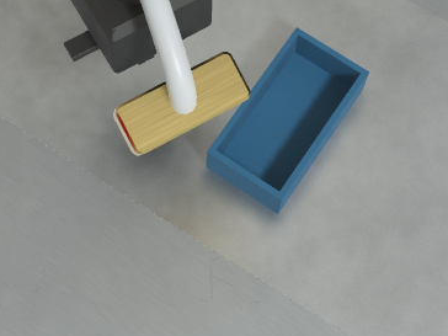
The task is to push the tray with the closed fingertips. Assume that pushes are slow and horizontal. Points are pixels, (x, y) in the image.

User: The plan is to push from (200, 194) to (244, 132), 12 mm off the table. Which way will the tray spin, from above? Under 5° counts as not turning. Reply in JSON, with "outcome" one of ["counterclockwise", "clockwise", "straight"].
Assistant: {"outcome": "clockwise"}
